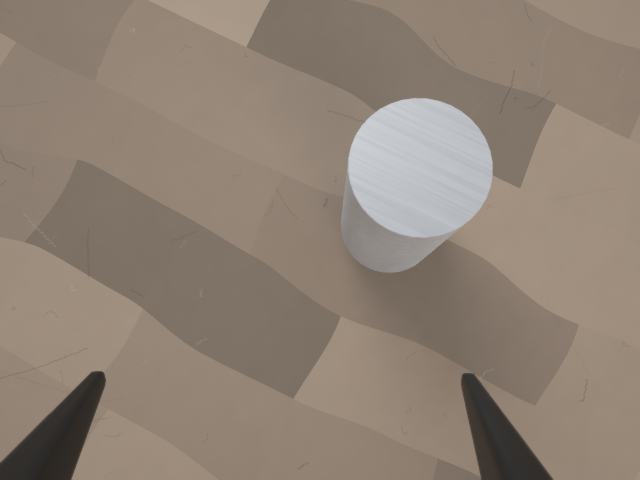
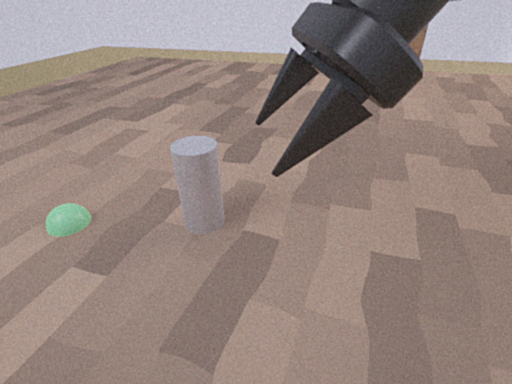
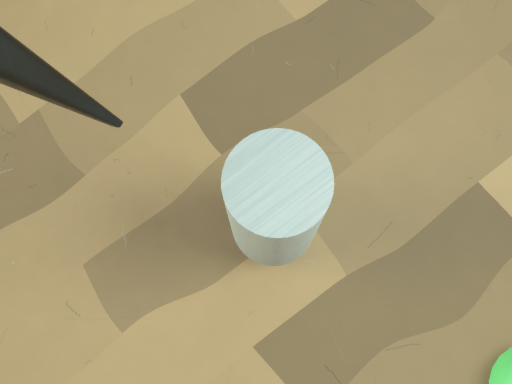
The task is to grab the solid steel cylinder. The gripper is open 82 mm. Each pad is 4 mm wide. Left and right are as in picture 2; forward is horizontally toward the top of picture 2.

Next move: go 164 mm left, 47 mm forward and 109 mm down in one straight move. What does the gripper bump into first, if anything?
The solid steel cylinder
